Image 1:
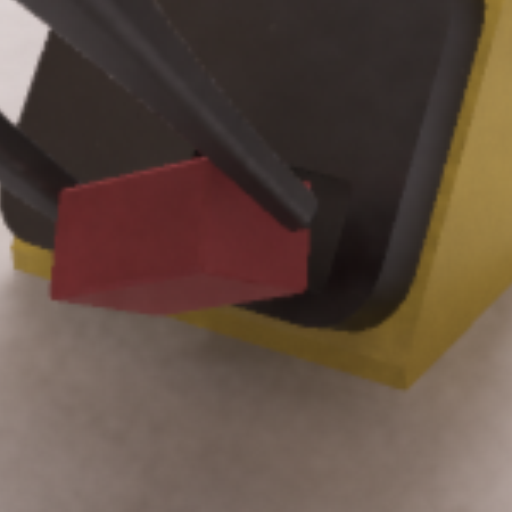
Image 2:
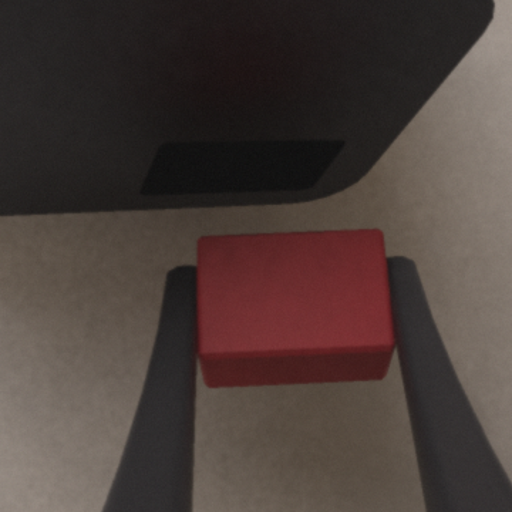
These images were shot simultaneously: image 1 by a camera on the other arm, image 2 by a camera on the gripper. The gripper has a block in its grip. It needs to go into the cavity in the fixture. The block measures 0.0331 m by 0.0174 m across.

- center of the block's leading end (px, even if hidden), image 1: [235, 251]
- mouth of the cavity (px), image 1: [257, 216]
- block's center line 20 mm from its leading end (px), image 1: [140, 231]
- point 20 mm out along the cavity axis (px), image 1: [186, 200]
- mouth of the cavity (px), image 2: [242, 168]
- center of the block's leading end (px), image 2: [289, 251]
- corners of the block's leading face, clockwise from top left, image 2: [201, 235], [378, 228], [371, 265], [207, 272]
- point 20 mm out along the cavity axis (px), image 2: [265, 268]
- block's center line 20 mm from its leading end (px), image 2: [295, 354]
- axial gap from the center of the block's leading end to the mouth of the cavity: 14.4 mm
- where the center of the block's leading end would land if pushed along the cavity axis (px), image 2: [273, 182]
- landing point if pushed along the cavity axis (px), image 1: [285, 260]

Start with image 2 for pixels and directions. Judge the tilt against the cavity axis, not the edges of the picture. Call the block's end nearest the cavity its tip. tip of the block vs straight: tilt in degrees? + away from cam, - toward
+4°

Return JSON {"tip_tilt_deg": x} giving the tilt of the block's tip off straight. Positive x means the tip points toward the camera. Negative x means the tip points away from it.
{"tip_tilt_deg": -4}

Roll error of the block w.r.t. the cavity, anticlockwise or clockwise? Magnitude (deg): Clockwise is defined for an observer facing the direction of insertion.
anticlockwise, 19°

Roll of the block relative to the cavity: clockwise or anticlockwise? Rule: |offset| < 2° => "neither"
anticlockwise

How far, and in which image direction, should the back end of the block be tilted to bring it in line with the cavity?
9° to the right

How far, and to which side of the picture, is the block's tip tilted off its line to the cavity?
9° to the right

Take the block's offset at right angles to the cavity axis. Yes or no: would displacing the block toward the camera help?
Yes

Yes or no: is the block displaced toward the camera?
No

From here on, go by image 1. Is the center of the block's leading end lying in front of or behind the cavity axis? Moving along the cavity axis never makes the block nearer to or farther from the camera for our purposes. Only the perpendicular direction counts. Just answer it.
in front

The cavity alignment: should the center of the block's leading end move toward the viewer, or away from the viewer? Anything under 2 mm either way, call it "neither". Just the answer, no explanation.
away
